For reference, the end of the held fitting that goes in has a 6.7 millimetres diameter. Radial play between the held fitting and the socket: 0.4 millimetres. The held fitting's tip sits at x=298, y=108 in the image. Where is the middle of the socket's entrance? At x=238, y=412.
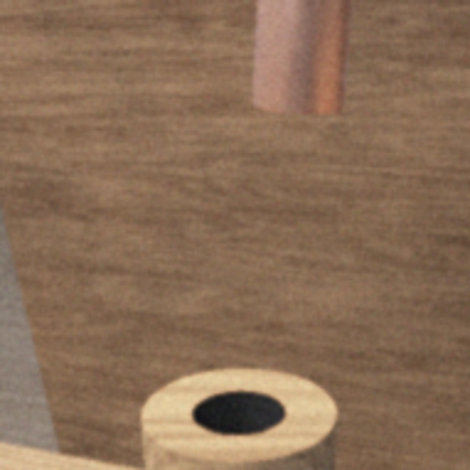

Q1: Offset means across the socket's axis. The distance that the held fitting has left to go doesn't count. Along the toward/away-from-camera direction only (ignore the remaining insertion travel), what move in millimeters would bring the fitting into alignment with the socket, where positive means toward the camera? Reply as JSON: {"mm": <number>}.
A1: {"mm": 7}
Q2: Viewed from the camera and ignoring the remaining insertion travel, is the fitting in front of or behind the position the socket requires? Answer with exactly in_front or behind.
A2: behind
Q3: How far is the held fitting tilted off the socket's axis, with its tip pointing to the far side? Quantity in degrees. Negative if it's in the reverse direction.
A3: -8
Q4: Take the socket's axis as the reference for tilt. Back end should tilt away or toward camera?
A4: toward
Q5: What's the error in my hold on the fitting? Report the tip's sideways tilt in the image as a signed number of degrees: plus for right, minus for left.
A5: -4°
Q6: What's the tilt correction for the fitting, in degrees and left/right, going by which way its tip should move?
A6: 4° right
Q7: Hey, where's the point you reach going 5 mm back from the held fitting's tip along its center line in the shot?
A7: x=303, y=34
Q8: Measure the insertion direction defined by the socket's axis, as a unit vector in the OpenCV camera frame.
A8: [0.03, 0.81, 0.58]
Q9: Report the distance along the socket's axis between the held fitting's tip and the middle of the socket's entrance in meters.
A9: 0.021 m
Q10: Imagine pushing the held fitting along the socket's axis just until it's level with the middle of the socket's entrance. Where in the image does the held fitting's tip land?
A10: x=297, y=368
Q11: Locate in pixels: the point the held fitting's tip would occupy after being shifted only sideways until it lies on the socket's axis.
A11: x=232, y=140
